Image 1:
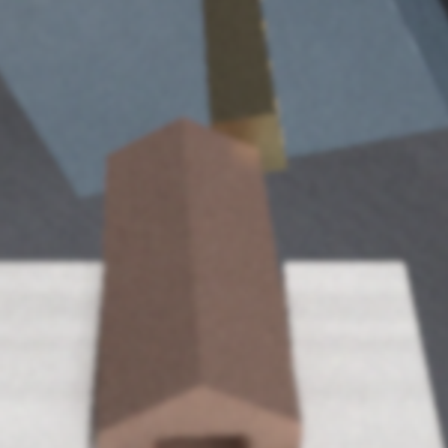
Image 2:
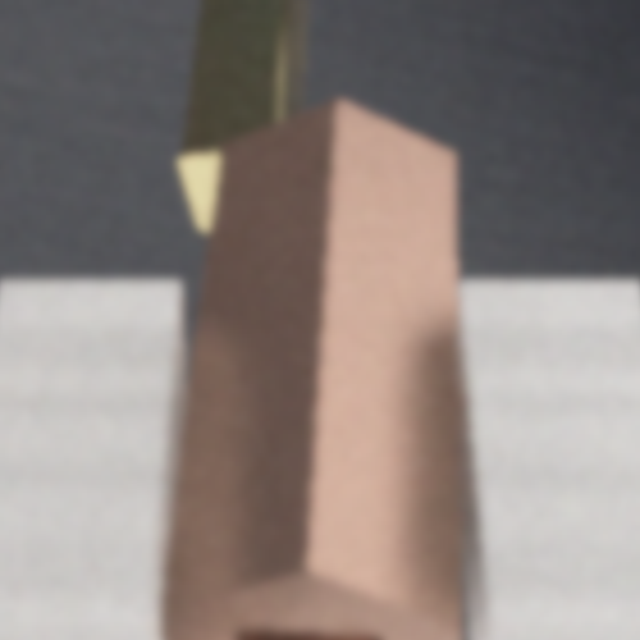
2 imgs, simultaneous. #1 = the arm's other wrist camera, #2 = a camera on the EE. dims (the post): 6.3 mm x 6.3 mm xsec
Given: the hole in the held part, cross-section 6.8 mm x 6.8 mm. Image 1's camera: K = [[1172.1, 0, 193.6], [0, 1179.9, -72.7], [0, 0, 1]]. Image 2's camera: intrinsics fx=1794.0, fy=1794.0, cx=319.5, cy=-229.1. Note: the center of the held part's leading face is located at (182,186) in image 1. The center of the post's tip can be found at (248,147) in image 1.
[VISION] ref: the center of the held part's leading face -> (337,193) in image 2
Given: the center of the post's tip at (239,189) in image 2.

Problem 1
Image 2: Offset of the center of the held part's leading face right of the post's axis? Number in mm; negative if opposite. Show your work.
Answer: Leading end at (337,193), post at (239,189)
Gap along the axis ≈ 2.6 mm
Pushed straight on, it lands at (337,163)
Its miss has a component of 97.3 px right
Scale that way ≈ 16.29 px/mm
Offset = 97.3 / 16.29 = 6.0 mm
Answer: 6.0
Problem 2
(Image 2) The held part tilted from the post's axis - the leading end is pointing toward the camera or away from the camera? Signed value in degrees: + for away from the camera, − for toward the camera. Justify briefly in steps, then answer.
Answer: If it were straight, the held part would be seen about 45° from end-on
It's seen about 45° from end-on
Its tail end leans 45 - 45 = 0°
Answer: 0
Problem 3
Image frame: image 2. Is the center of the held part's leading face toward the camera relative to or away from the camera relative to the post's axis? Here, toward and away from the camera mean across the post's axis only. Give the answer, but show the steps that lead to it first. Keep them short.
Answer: Image 2: leading end at (337,193), post at (239,189)
Image 1: leading end at (182,186), post at (248,147)
Let g be the gap along the axis, d the offset away from image 2's camera, and s the offset to the right in image 2
s ≈ 6.0 mm
In image 2 it looks -0.2 mm out along the axis: 0.7 g + 0.71 d - 0.03 s = -0.2
In image 1 it looks 2.9 mm out along the axis: 0.61 g - 0.79 d - 0.13 s = 2.9
Solving: g = 2.6 mm, d = -2.6 mm
Answer: Toward
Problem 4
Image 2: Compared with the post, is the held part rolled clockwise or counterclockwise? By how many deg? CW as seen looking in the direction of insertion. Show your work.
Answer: Across its leading end, its midline runs from (223,189) to (451,198)
Matched to the post, that would run from (226,204) to (450,182)
So it's rolled about 11° clockwise
Answer: 11 deg clockwise
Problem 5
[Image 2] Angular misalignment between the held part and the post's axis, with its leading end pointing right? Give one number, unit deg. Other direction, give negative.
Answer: 1
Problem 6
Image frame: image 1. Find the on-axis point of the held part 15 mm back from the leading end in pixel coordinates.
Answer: (190,307)
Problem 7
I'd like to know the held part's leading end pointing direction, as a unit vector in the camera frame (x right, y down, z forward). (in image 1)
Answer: [-0.05, -0.44, 0.90]
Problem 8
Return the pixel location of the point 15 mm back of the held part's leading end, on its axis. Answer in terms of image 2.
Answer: (325,401)
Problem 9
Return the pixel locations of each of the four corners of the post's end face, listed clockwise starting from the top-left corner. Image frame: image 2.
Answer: (177,158), (279,145), (299,220), (200,231)
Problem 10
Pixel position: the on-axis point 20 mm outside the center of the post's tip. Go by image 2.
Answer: (214,465)
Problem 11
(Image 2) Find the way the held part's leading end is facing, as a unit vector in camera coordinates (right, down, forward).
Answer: [0.05, -0.53, 0.85]
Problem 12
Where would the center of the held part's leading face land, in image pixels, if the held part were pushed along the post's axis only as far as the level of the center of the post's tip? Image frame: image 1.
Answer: (182,168)
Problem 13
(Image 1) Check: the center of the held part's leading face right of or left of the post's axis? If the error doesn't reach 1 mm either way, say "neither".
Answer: Left
